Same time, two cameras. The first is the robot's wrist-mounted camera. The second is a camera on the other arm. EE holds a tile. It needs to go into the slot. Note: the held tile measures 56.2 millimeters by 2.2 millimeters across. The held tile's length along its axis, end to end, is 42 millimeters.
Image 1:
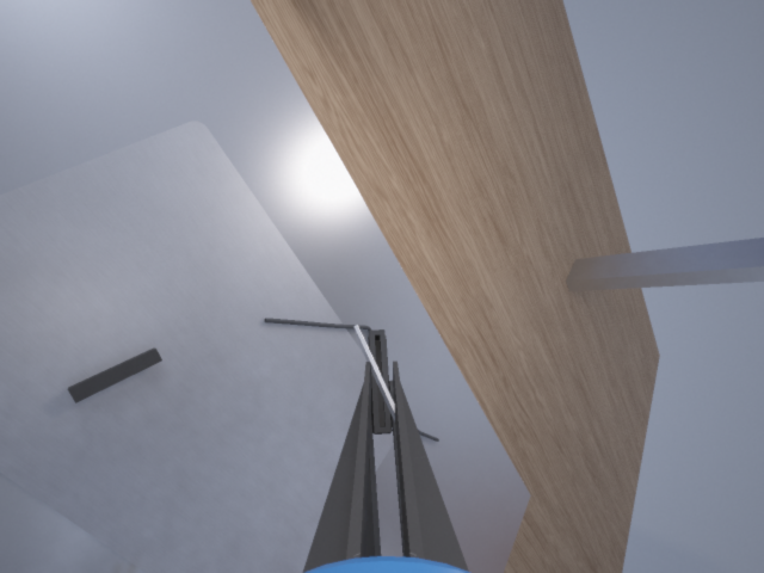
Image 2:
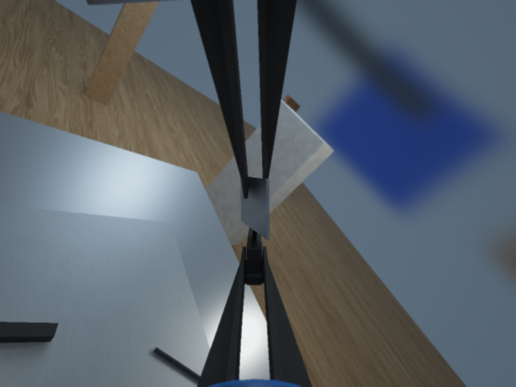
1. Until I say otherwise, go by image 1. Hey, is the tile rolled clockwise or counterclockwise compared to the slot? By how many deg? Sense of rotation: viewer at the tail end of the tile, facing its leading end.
Counterclockwise, 22.3°

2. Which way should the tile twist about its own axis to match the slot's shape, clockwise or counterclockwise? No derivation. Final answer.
Clockwise
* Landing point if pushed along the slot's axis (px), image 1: [378, 383]
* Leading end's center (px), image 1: [378, 382]
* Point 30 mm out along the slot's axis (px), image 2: [254, 197]
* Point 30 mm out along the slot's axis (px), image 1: [380, 372]
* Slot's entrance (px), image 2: [254, 233]
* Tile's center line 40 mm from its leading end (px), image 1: [377, 373]
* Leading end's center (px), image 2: [253, 229]

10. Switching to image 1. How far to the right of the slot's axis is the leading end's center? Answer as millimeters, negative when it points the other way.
-0.8

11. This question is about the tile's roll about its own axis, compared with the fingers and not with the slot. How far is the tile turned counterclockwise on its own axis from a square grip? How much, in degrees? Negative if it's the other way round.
24.7

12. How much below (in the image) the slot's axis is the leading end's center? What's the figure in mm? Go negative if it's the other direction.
3.0

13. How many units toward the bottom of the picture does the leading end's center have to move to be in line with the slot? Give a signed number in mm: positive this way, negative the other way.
-3.0
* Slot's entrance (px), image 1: [379, 378]
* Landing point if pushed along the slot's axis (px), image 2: [253, 234]
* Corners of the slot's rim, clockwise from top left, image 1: [374, 334], [380, 334], [385, 426], [379, 426]
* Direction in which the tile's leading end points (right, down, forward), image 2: [0.01, 0.99, 0.14]
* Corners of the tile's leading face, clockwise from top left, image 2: [241, 221], [243, 220], [269, 239], [266, 239]
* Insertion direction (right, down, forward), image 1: [0.00, 0.36, 0.93]
